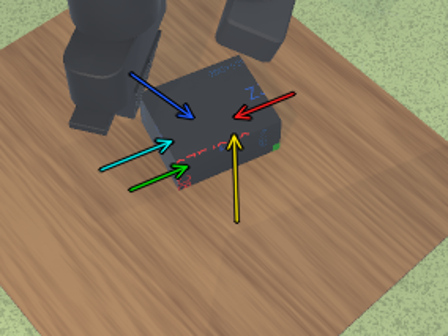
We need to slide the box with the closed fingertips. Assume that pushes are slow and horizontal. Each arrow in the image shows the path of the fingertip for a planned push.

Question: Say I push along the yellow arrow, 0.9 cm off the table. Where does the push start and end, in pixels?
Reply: From [237, 221] to [234, 135]

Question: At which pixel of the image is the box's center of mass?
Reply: [209, 121]

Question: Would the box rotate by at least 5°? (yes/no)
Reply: yes
